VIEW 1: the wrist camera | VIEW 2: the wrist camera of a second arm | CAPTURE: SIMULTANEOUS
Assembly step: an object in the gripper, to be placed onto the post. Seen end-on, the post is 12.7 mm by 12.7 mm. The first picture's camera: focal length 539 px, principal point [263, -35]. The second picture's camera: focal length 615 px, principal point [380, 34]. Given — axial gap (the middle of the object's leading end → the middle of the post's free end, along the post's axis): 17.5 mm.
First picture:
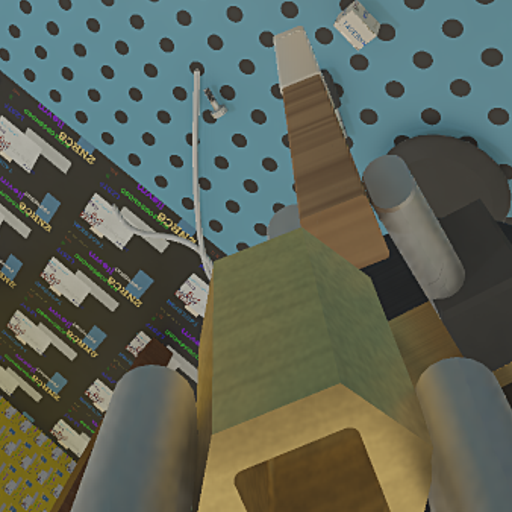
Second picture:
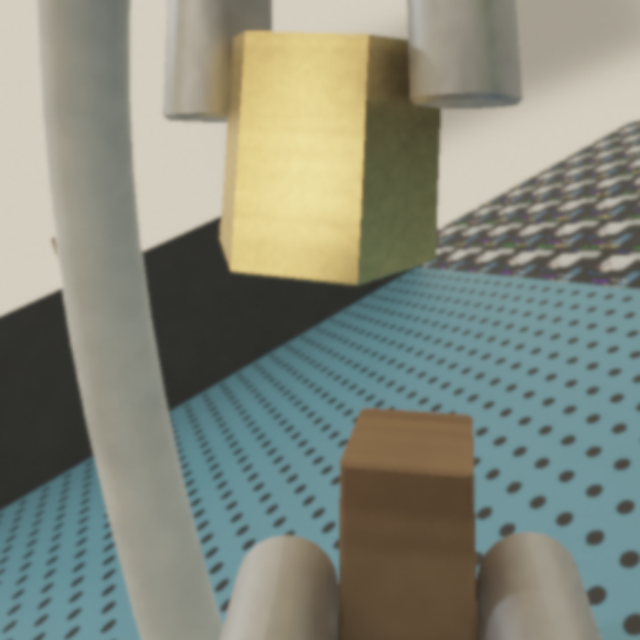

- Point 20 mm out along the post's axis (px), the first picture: [368, 324]
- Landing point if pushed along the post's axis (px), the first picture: [279, 237]
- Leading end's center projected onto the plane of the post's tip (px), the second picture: [322, 411]
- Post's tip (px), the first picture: [345, 238]
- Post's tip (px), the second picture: [411, 438]
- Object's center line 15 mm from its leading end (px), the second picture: [330, 122]
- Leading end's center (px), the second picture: [324, 250]
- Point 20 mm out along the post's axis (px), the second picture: [409, 238]
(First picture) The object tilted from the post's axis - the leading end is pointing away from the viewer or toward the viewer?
Toward
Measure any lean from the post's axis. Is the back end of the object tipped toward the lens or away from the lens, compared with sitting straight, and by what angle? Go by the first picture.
Away from the lens, 3°
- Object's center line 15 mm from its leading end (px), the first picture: [300, 408]
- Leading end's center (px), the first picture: [284, 310]
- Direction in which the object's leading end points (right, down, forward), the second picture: [-0.04, 1.00, -0.08]
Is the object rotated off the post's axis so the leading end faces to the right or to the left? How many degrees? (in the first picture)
4° left
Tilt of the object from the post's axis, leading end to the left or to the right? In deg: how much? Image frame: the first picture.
4° left
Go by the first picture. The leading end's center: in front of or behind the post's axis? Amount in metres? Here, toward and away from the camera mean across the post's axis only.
0.0022 m in front
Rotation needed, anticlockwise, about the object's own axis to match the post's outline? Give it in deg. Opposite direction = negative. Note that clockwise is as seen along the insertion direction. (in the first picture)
2
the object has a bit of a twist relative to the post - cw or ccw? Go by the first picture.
cw
